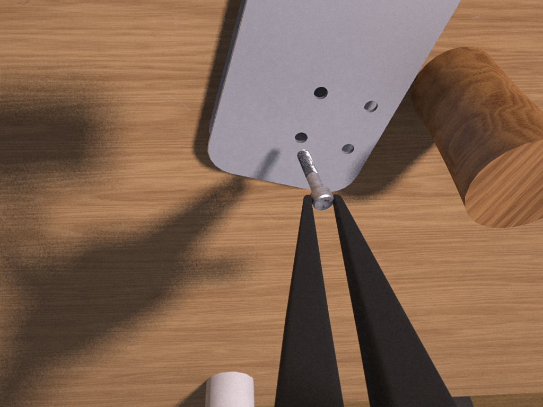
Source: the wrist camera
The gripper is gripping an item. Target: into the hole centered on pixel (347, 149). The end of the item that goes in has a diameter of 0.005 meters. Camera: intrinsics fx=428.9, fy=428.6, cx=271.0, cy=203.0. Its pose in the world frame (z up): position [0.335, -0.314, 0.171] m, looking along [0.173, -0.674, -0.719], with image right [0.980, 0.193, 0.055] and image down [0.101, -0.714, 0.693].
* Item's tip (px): (302, 154)
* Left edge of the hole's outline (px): (341, 150)
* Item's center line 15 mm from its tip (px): (313, 179)
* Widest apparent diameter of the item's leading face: 12 px
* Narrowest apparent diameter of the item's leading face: 9 px
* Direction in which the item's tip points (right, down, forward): [-0.22, -0.71, 0.67]
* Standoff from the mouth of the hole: 19.2 mm
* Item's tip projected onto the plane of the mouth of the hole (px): (297, 126)
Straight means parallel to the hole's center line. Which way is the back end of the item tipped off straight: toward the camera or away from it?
The back end is tipped away from the camera.
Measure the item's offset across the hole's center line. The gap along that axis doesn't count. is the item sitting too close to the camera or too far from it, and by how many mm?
too close to the camera, 18.7 mm
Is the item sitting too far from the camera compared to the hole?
No
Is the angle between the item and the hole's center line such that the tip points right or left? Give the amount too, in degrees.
Left, 9°
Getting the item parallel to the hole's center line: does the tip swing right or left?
Right
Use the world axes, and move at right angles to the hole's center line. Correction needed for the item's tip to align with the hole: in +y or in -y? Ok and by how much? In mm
-y, 8.2 mm
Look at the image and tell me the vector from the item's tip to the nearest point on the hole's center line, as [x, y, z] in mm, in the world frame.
[25.1, -8.2, 0.0]
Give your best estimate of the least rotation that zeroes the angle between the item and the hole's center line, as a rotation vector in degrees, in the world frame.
[-1, -10, 0]
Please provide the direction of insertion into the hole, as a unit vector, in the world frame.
[0.00, 0.00, -1.00]
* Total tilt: 10°
